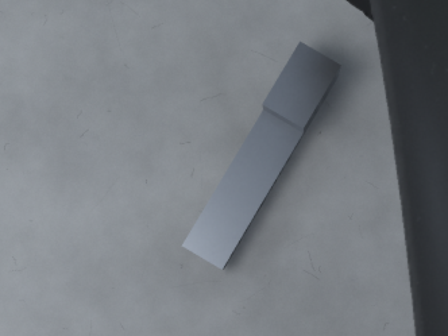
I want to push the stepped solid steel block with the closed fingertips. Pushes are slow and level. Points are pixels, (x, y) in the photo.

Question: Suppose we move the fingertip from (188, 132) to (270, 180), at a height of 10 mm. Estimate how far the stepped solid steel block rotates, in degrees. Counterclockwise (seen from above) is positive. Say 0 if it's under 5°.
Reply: 27
